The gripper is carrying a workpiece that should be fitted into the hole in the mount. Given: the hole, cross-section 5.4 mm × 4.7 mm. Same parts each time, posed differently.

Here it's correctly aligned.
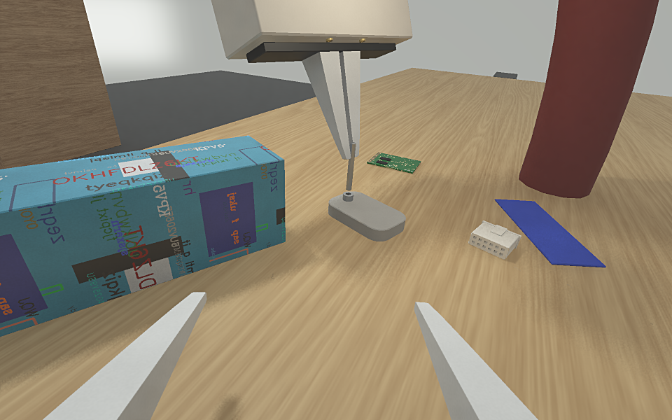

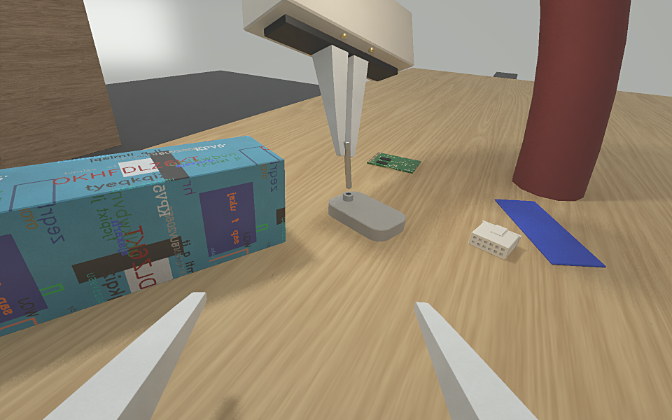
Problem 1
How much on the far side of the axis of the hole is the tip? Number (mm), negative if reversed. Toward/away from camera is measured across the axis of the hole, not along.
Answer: 0
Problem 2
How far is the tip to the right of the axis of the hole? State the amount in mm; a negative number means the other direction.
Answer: 0
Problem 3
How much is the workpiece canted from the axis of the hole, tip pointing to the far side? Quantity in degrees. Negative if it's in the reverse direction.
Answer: 3
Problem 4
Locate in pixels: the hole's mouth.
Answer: (348, 193)
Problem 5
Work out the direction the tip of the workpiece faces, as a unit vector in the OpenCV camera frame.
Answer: [0.08, 0.85, 0.53]

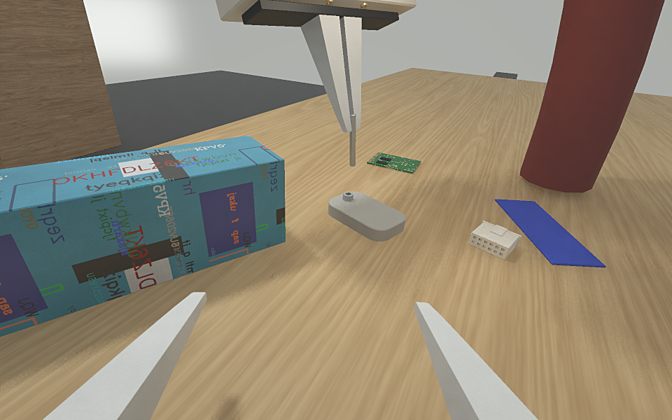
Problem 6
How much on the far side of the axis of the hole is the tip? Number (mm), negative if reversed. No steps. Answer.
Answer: -1
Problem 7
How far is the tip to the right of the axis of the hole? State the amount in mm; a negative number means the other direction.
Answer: 1
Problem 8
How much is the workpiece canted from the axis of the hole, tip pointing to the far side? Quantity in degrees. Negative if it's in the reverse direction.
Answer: -1
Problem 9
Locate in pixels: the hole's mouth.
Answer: (348, 193)
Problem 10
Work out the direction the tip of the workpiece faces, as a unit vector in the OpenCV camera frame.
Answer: [0.03, 0.88, 0.47]

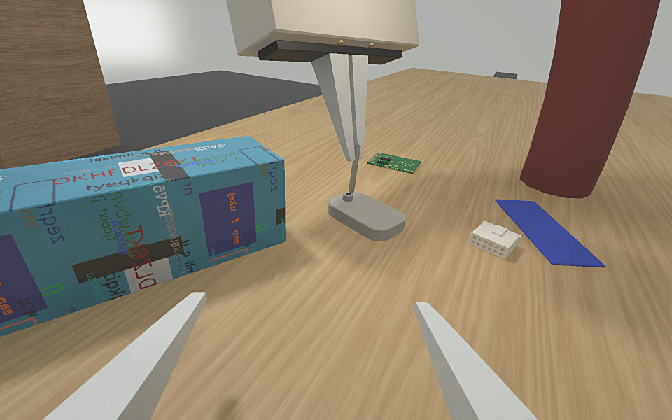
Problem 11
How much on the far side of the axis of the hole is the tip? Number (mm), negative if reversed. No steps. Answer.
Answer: 1
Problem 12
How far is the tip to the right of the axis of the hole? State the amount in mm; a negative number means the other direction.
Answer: 2
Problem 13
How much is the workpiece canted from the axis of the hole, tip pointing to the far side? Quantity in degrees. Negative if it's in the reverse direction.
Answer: -2
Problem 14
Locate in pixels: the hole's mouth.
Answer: (348, 193)
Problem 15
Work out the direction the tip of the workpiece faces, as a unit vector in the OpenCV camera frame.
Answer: [-0.10, 0.88, 0.47]

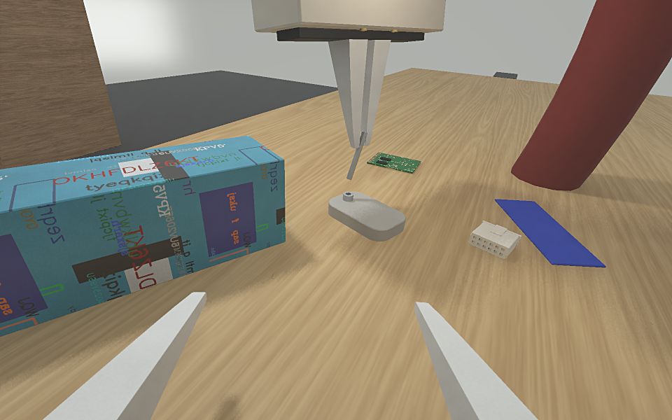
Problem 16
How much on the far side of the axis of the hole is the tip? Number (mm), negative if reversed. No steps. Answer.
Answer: 3
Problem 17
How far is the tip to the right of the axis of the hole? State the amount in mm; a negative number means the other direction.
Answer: -1
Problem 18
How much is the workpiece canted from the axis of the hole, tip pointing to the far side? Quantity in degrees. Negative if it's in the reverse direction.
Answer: -14
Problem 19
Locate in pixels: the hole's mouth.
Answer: (348, 193)
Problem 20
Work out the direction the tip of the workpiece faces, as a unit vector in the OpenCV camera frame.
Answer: [-0.30, 0.91, 0.27]

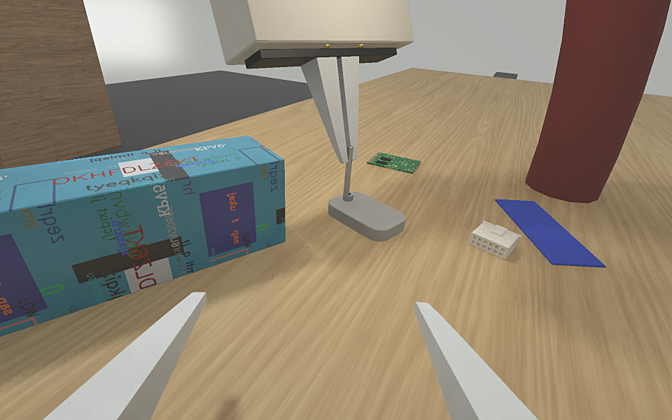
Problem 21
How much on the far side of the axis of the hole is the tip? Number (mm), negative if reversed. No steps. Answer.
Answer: -2
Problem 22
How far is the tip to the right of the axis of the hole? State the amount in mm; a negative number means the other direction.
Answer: -2
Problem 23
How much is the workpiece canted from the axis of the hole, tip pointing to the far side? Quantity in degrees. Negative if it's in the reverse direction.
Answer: -6
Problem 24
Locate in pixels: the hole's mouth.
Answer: (348, 193)
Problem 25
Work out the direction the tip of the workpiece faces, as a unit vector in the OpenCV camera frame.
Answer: [-0.06, 0.91, 0.40]

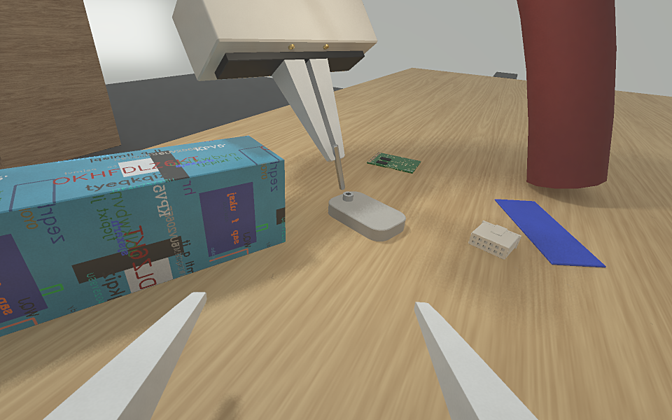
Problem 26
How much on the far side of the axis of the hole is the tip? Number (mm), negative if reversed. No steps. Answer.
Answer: -2
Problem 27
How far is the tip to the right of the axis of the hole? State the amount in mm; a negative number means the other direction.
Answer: -5
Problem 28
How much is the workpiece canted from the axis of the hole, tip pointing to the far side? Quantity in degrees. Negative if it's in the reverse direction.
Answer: 11
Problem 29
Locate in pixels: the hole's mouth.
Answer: (348, 193)
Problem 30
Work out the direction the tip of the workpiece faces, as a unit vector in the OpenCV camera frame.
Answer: [0.17, 0.76, 0.62]

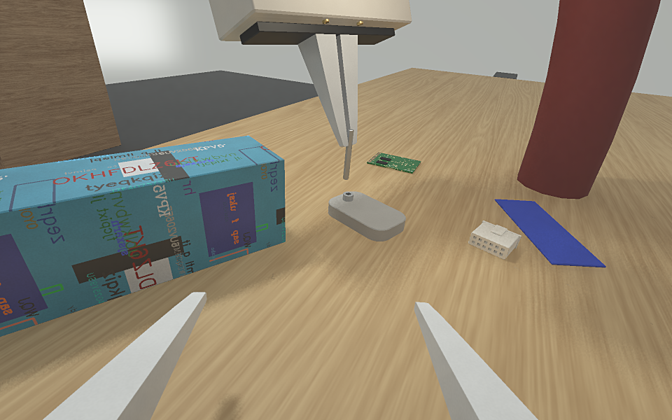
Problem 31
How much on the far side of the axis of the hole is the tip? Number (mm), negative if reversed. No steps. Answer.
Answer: -3
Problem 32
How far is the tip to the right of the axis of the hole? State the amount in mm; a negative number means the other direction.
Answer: -3
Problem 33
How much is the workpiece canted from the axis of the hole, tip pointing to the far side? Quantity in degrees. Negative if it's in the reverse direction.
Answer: -1
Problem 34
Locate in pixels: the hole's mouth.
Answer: (348, 193)
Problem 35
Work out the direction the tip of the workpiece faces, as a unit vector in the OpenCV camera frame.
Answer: [-0.07, 0.88, 0.48]
